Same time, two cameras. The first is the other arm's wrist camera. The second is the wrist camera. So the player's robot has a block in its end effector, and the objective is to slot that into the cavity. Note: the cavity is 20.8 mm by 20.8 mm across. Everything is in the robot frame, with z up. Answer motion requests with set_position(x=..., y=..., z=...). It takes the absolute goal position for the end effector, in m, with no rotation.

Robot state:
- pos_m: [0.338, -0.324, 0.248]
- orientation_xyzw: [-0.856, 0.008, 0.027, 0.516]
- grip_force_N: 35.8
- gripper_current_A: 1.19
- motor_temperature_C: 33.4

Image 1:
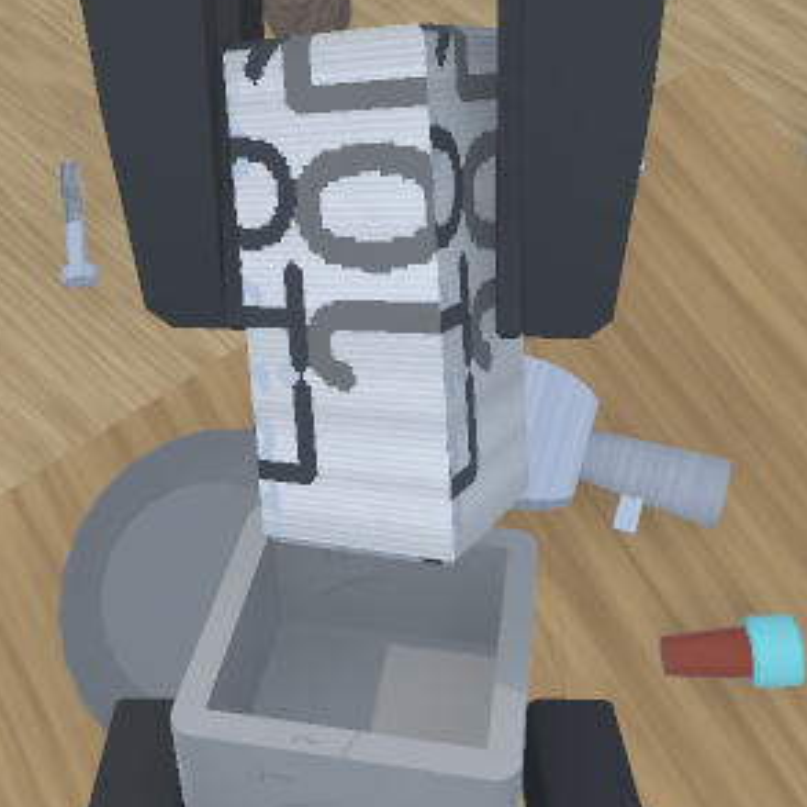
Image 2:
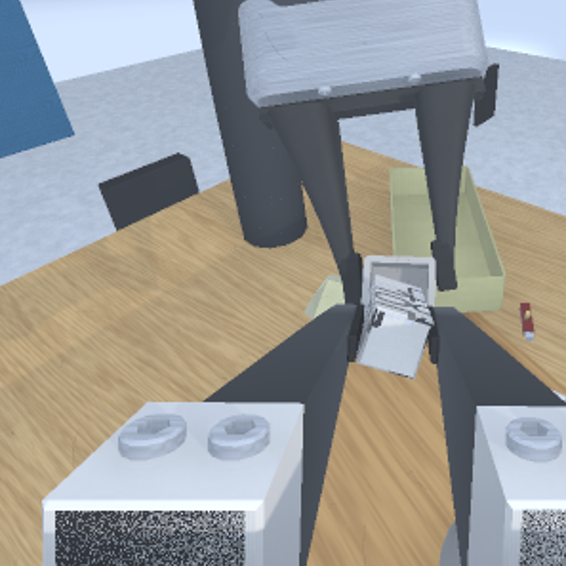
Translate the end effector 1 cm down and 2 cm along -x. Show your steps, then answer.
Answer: Now at [0.338, -0.324, 0.248]
Move by [-0.020, 0.000, -0.010]
x: 0.338 - 0.020 = 0.318
y: -0.324 + 0.000 = -0.324
z: 0.248 - 0.010 = 0.238
So: set_position(x=0.318, y=-0.324, z=0.238)
